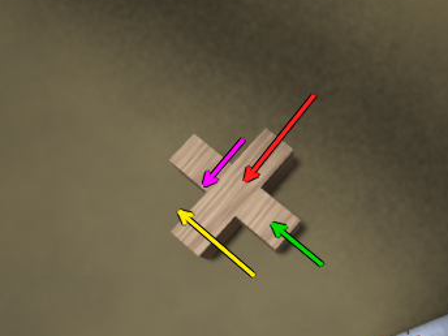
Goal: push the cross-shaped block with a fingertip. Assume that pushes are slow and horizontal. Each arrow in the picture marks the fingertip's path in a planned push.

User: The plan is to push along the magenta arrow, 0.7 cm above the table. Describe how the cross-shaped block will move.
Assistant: It slides, and turns counterclockwise by about 30° (seen from above).
